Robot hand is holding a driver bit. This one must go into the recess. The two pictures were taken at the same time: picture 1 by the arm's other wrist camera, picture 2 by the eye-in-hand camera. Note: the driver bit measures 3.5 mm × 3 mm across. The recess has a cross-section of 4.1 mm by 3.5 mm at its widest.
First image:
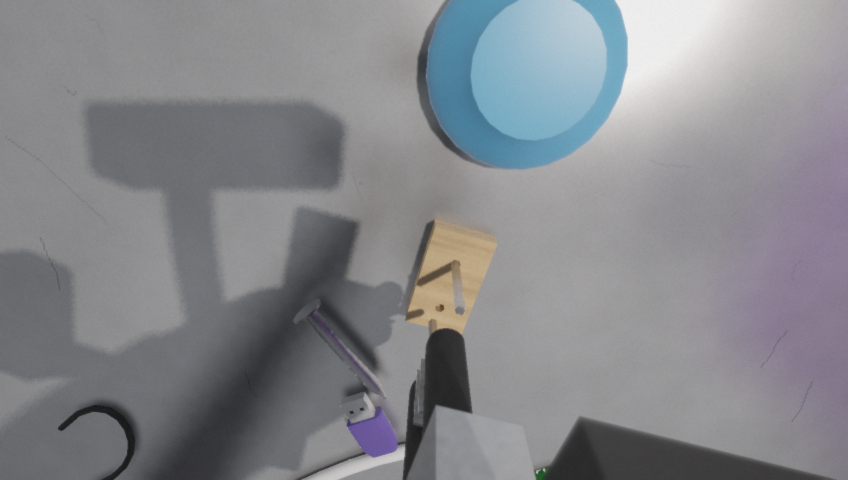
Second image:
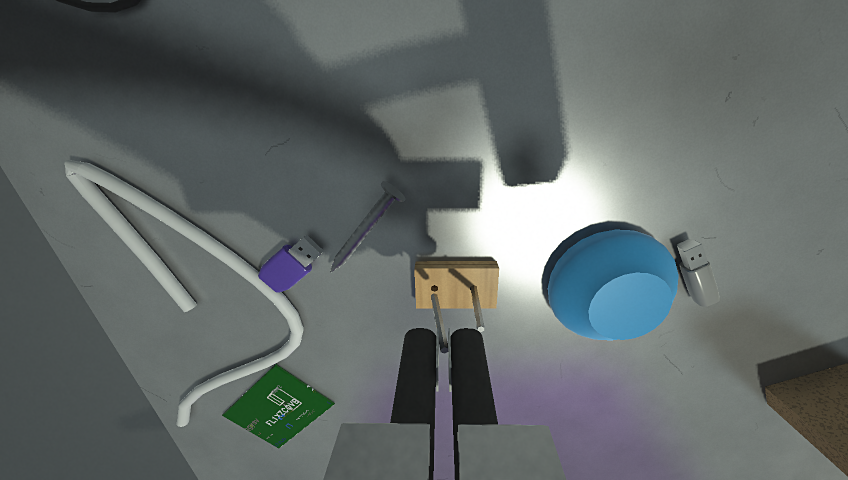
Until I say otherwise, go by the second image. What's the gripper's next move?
Tilt the driver bit's rear end 8 degrees to the left, pivoting on its tip. Shift the driver bit 2.9 mm away from the viewer. Then guide it straight in.

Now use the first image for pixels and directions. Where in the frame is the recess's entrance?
(439, 307)

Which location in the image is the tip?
(432, 322)

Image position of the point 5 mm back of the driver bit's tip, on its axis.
(433, 329)

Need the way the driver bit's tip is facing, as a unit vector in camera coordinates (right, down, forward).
[-0.02, -0.27, 0.96]

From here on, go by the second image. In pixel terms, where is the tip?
(434, 296)

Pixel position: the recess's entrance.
(434, 288)

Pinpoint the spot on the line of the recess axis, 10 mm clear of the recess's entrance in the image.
(434, 299)

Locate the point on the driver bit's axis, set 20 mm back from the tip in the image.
(439, 322)

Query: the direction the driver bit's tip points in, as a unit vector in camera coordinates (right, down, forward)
[-0.11, -0.39, 0.92]

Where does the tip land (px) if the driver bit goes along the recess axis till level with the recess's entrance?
(434, 283)

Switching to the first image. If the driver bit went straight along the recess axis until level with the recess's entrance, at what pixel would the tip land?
(432, 305)
